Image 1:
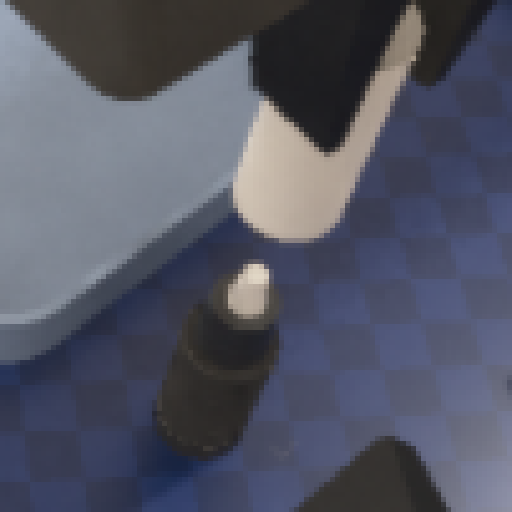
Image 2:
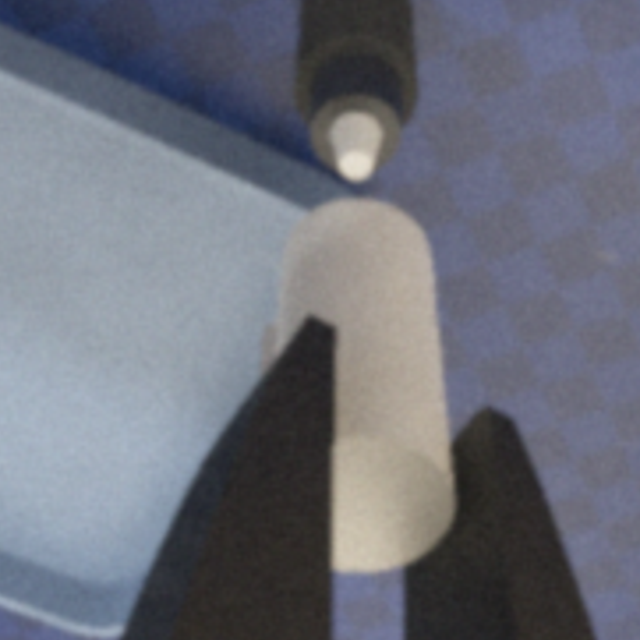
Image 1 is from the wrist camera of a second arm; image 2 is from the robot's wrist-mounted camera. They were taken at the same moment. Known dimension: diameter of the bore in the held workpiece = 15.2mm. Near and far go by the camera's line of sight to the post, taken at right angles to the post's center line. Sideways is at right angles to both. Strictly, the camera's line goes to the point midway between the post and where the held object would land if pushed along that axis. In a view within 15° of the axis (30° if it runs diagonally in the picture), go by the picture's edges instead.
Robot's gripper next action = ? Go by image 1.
It's lined up and straight, so push it straight on.
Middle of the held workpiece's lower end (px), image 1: (287, 196)
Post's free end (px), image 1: (256, 274)
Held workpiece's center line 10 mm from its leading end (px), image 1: (301, 162)
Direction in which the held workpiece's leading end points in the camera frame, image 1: [-0.04, 0.49, 0.87]
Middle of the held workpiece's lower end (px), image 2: (356, 261)
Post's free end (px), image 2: (355, 165)
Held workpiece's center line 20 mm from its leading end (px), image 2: (358, 357)
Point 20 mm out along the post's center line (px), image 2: (355, 240)
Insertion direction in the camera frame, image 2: [-0.01, -0.67, 0.74]
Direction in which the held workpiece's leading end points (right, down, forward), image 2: [-0.02, -0.67, 0.74]
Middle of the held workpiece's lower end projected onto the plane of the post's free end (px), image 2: (356, 165)
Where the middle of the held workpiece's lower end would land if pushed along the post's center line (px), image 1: (256, 274)
